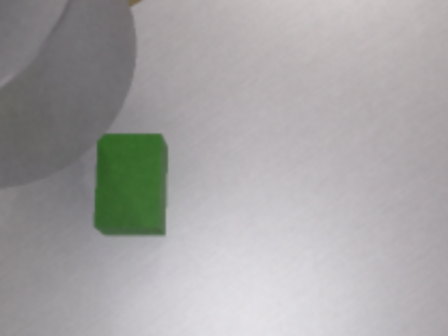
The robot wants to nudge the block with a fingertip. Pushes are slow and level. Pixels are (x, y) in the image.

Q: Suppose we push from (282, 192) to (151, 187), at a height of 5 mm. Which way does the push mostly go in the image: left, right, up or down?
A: left

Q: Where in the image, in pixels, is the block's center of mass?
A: (132, 185)

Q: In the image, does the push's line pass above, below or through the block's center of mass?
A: Through it

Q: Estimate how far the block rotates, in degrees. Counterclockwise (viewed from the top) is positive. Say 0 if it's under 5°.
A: 0
